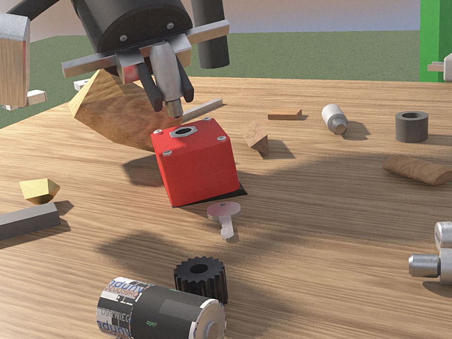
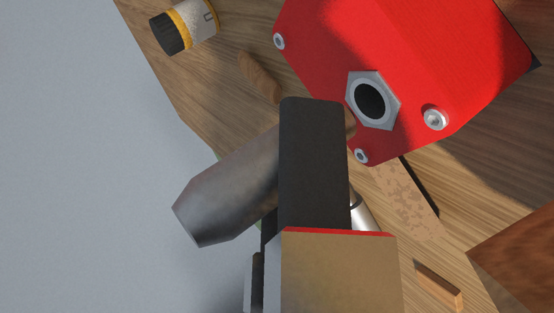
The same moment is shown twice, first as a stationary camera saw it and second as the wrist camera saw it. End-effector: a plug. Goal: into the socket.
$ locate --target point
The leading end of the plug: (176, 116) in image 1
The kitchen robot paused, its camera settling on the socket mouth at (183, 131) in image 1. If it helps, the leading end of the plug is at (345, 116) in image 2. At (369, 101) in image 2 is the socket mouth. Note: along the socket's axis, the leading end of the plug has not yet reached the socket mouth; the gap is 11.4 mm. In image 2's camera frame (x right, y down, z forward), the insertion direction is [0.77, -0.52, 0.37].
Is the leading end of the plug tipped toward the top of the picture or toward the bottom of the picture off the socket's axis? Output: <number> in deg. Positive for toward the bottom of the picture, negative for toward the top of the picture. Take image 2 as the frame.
0

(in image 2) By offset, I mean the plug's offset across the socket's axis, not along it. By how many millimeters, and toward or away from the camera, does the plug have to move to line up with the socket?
3 mm away from the camera.

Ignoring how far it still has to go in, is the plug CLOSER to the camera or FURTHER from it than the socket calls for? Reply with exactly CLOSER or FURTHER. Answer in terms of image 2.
CLOSER

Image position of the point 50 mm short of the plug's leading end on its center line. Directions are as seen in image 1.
(159, 44)

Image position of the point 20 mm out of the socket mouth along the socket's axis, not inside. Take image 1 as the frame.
(176, 103)

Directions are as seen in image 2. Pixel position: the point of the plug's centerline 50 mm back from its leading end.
(187, 226)

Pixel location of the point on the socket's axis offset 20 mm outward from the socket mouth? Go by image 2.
(319, 136)

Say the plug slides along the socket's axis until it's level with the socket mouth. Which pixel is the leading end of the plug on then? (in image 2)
(373, 97)

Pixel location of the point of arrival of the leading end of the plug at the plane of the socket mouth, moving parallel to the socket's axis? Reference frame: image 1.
(179, 132)
